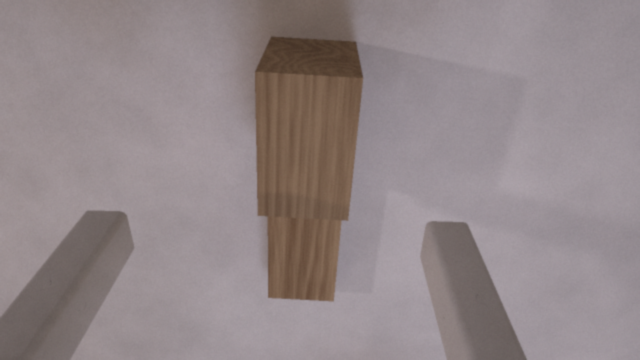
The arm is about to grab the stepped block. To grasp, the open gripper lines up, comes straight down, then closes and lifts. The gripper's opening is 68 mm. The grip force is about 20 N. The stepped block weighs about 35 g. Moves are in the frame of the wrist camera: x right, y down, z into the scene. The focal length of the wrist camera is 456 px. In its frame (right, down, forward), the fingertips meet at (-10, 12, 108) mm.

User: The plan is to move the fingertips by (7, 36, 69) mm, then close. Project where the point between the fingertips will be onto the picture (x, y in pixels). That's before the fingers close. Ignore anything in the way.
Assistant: (312, 305)

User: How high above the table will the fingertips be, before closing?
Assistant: 18 mm

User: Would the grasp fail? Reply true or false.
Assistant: true

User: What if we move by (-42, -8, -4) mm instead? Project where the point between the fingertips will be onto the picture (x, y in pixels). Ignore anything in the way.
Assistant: (90, 200)

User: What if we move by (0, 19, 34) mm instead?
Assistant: (287, 279)

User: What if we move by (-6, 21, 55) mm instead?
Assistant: (276, 272)
